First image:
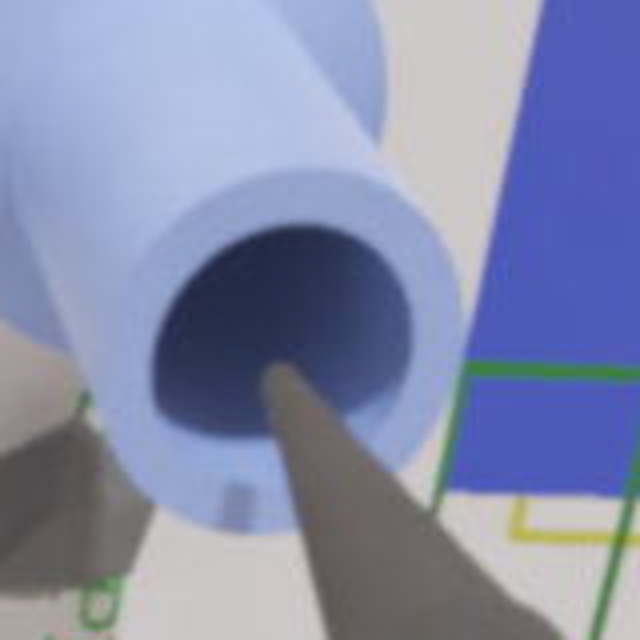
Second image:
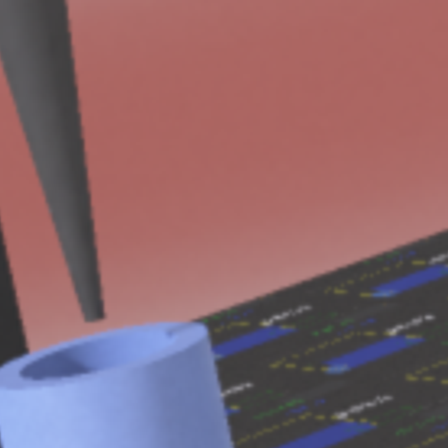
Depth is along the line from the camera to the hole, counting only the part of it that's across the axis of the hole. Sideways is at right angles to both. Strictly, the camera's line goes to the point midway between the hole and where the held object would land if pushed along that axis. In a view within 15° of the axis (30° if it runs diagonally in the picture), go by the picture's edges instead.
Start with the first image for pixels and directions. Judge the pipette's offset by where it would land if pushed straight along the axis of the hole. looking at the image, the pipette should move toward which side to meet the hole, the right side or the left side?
the right side

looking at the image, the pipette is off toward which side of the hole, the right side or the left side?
the left side

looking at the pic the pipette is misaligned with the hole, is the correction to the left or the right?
to the right
